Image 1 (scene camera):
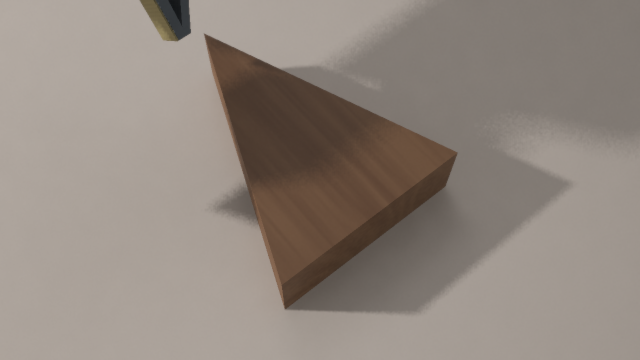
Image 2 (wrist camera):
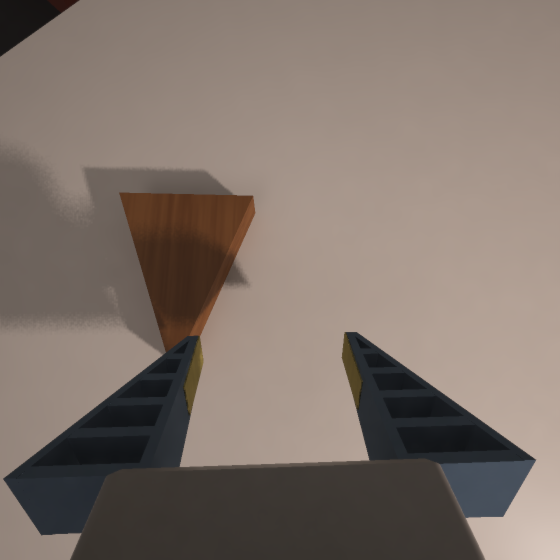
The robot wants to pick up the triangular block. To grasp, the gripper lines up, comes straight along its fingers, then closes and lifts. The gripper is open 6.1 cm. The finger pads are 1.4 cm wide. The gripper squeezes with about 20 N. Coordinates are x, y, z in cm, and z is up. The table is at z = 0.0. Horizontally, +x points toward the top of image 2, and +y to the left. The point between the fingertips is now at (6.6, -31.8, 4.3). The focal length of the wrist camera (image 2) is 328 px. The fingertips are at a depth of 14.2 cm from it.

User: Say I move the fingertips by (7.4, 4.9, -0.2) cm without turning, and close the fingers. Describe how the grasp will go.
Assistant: The fingers miss it, and close on air.
